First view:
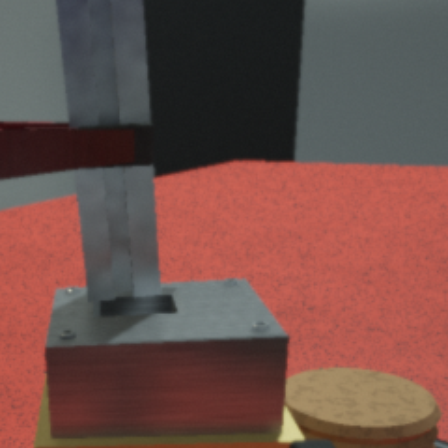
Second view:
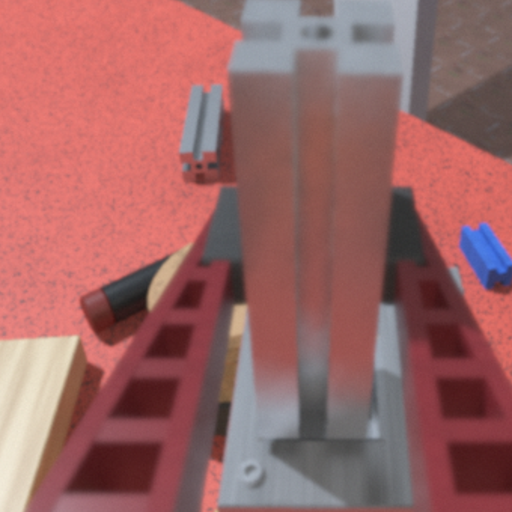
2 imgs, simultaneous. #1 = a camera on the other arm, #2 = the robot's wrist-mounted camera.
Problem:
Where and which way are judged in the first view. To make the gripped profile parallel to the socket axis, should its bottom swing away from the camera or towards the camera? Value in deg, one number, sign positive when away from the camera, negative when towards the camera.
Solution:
-1.1
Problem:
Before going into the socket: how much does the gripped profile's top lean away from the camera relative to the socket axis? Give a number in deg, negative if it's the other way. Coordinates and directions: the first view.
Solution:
-1.1
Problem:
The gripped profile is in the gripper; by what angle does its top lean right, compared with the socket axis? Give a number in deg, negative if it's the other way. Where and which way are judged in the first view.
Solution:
-3.1
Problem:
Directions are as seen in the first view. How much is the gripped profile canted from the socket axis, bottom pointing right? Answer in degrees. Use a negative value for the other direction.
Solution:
3.1
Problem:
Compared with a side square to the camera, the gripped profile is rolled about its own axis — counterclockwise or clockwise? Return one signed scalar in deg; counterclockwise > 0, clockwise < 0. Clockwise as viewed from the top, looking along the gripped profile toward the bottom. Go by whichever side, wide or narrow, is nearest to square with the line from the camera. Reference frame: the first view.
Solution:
0.6
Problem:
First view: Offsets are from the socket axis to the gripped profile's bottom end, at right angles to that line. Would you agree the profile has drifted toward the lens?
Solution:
No
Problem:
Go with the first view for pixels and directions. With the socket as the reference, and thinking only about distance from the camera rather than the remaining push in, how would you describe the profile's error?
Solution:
Further from the camera than the target
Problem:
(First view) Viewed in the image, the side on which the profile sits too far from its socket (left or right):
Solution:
Left
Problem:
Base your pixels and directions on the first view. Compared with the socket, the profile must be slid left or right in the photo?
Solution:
Right
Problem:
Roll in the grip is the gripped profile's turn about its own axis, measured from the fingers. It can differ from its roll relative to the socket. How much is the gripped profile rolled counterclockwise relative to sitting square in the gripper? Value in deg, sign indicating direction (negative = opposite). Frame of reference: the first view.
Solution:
-0.1
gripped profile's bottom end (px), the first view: (123, 287)
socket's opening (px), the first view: (137, 301)
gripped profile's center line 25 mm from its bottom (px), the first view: (115, 200)
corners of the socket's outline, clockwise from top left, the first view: (99, 292), (171, 288), (179, 310), (99, 314)
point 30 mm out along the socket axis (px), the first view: (135, 194)
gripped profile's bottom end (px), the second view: (314, 388)
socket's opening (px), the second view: (324, 383)
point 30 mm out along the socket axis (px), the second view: (324, 279)
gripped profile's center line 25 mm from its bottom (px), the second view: (314, 307)
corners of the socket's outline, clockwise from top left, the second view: (276, 340), (373, 340), (379, 433), (267, 432)
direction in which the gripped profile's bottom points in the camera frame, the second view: [-0.02, 0.81, 0.58]
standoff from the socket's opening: 3.6 mm
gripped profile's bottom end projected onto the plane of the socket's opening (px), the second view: (314, 400)
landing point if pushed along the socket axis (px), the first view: (123, 300)
